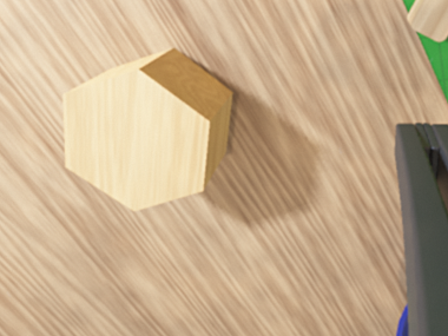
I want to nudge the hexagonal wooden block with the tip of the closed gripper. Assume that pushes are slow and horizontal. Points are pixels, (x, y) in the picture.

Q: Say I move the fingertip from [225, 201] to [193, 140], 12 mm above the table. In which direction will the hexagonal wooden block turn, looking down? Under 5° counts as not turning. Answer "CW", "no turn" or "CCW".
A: CCW

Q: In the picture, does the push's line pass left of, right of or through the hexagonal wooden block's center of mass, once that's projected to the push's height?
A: Right of it

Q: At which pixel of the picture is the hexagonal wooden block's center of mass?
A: [154, 127]
